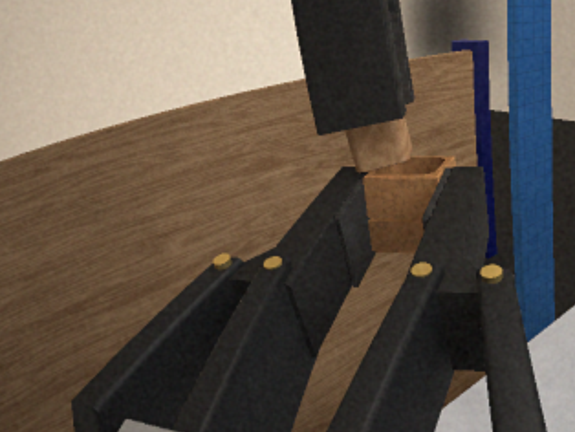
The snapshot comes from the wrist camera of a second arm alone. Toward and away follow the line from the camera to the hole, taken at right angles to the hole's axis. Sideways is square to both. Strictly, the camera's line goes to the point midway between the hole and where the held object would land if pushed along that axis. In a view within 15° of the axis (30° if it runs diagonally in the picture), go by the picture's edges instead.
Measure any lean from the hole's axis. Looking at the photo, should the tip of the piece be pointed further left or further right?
It should be pointed further left.
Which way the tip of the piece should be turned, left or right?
It should be turned to the left.
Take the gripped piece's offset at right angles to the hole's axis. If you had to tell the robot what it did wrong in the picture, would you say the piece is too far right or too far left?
I'd say it's too far left.
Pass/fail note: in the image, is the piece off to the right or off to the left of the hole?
Off to the left
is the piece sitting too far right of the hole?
no
